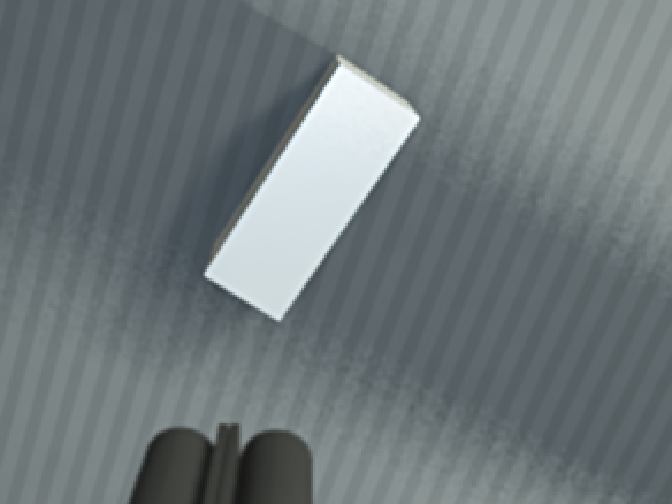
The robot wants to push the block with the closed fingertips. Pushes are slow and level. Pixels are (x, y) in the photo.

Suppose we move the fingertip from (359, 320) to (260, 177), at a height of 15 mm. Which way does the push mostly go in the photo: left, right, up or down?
up

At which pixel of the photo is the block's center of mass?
(308, 185)

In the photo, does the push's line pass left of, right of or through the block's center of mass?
Left of it

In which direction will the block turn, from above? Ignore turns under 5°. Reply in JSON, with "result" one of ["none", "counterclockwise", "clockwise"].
{"result": "clockwise"}
